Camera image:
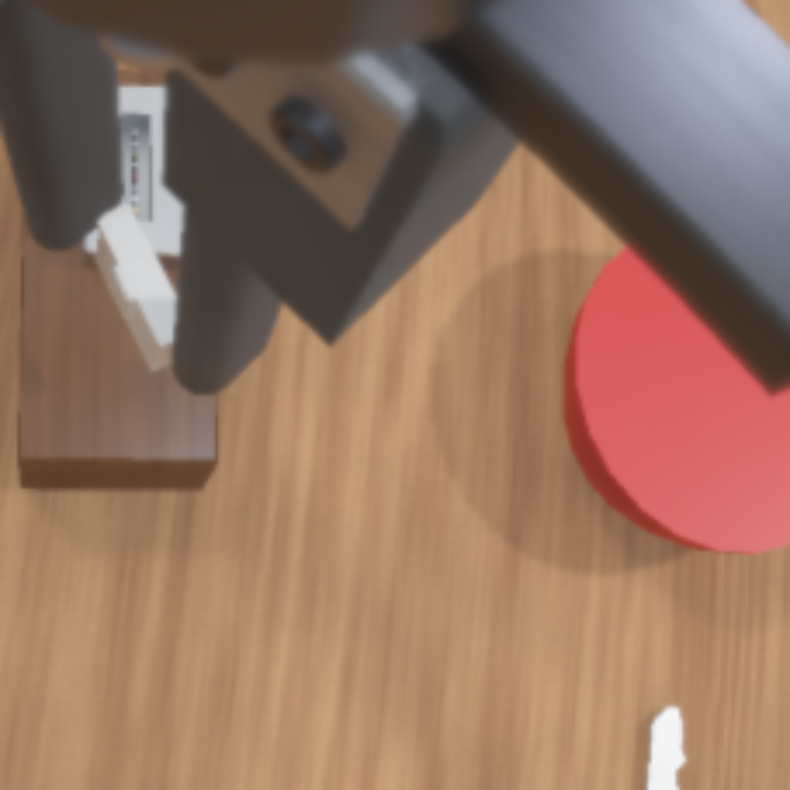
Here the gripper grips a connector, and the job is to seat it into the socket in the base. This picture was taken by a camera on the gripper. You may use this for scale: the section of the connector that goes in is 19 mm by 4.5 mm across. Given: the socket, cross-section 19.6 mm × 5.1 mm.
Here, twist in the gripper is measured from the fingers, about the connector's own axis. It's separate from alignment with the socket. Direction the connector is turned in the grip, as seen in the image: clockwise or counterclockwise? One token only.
clockwise
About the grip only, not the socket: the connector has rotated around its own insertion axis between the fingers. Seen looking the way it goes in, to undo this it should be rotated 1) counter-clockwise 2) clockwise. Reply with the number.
1
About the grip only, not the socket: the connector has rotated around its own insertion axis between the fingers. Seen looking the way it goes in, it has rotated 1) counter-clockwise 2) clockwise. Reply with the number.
2
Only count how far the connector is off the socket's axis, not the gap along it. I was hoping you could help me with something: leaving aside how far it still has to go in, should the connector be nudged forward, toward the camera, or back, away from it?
back
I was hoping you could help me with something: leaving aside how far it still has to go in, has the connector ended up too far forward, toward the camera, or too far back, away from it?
forward
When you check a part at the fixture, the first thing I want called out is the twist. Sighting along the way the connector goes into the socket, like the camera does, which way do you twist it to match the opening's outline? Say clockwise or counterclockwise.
clockwise
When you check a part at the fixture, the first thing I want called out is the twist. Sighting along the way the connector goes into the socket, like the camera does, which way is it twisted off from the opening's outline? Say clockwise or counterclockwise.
counterclockwise
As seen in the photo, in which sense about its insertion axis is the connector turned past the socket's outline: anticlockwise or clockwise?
anticlockwise
